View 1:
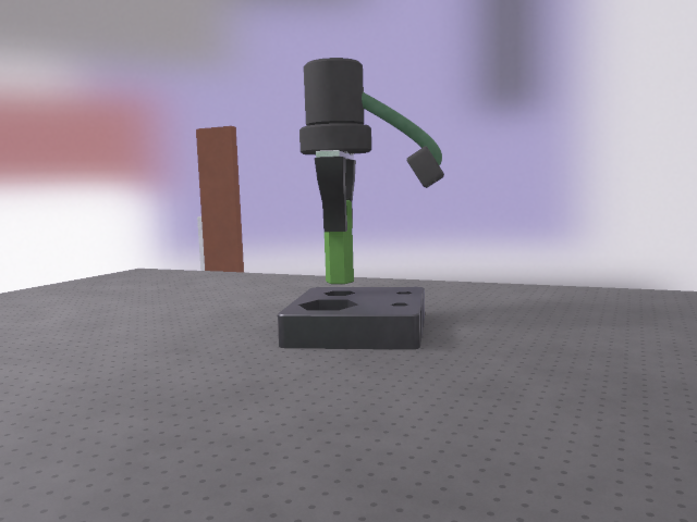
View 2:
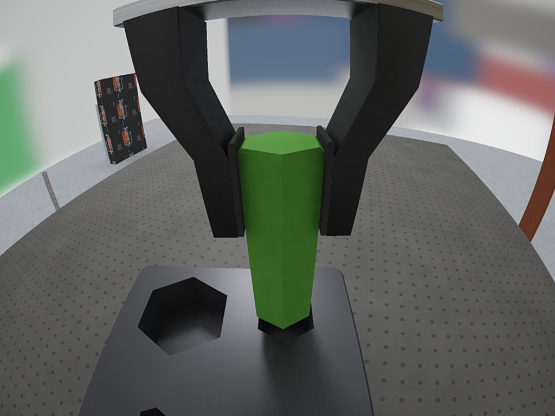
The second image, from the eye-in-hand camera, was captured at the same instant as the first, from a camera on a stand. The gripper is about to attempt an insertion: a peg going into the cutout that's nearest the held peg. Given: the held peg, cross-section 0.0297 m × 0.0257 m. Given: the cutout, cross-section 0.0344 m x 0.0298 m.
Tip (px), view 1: (339, 282)
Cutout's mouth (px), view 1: (339, 293)
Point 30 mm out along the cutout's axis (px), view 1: (338, 264)
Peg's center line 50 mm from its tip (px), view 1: (338, 234)
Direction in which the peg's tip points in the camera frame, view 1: [0.03, 0.99, 0.13]
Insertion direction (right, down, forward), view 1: [0.03, 0.99, 0.13]
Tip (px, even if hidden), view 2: (282, 305)
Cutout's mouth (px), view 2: (285, 316)
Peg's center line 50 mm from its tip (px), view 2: (282, 227)
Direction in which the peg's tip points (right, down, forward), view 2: [0.02, 0.85, 0.52]
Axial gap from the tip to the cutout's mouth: 12 mm
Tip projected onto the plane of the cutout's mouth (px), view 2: (282, 318)
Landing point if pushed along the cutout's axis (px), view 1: (340, 293)

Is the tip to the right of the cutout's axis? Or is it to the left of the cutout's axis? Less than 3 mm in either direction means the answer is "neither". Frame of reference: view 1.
neither

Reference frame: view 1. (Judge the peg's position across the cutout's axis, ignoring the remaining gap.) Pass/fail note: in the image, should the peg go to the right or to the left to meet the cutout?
To the left

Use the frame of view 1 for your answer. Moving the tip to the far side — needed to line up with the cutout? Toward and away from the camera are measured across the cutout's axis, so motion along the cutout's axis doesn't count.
Yes

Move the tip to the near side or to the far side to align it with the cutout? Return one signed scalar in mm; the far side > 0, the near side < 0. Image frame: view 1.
2
